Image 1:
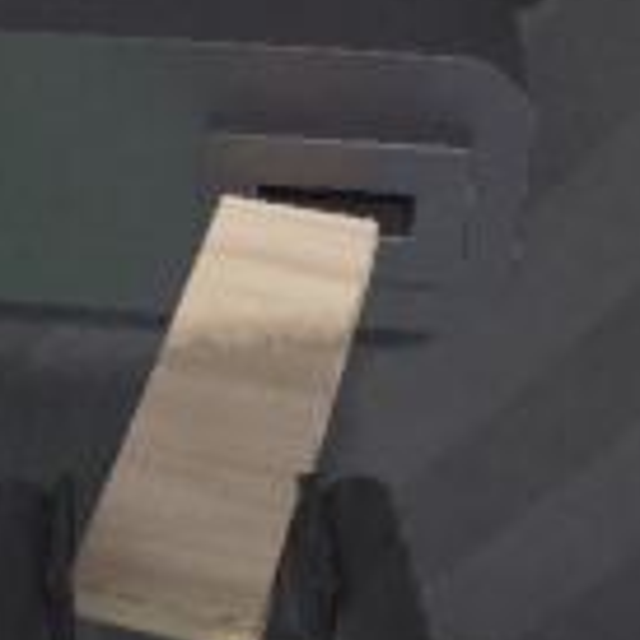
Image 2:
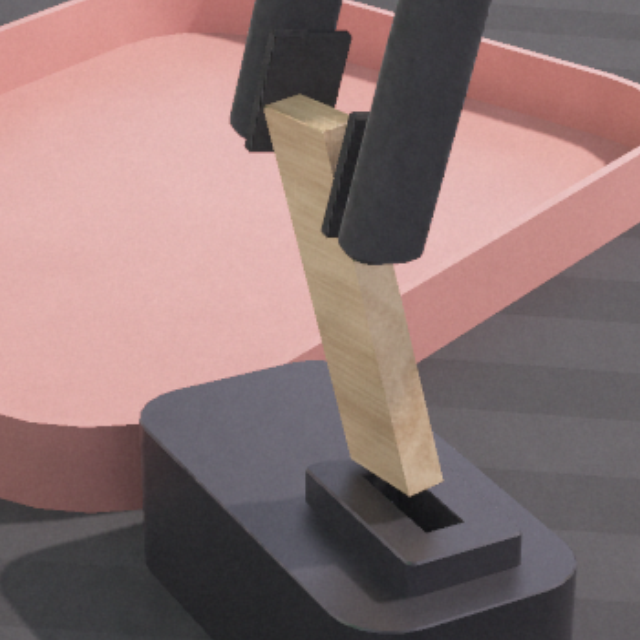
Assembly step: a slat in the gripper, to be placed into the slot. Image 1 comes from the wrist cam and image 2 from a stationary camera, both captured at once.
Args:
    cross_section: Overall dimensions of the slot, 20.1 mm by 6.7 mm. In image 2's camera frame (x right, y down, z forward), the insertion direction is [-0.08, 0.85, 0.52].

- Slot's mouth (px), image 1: (334, 212)
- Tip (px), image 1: (299, 225)
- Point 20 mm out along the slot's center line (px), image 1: (328, 303)
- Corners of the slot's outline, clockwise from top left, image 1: (256, 185), (415, 196), (410, 239), (255, 229)
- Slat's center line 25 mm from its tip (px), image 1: (251, 367)
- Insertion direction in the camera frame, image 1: [0.15, -0.52, 0.84]
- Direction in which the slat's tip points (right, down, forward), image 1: [0.31, -0.64, 0.71]
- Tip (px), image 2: (396, 470)
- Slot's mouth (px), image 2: (412, 498)
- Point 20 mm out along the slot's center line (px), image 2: (414, 387)
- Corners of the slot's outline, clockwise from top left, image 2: (362, 474), (398, 465), (462, 521), (426, 532)
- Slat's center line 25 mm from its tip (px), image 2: (362, 329)
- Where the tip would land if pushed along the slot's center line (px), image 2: (396, 486)
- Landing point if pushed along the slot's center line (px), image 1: (300, 213)
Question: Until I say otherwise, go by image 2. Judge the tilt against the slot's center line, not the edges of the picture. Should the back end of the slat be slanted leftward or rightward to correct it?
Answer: It should be slanted rightward.
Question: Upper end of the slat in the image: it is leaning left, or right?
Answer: left
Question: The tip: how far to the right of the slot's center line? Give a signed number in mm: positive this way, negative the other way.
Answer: -2.6
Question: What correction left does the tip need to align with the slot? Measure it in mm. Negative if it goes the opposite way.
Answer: -2.6
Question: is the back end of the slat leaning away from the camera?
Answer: yes
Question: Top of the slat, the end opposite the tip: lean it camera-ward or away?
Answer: Camera-ward
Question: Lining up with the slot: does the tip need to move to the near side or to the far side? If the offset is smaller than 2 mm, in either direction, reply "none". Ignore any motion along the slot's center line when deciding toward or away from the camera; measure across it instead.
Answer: Near side
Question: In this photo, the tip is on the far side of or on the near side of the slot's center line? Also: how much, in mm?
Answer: 3.5 mm to the far side
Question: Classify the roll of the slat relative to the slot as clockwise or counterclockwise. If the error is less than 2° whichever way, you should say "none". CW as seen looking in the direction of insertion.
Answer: none
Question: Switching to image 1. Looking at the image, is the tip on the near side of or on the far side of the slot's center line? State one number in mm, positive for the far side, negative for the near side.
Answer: 0.5
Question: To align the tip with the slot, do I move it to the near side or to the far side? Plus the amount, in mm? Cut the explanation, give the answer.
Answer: 0.5 mm to the near side
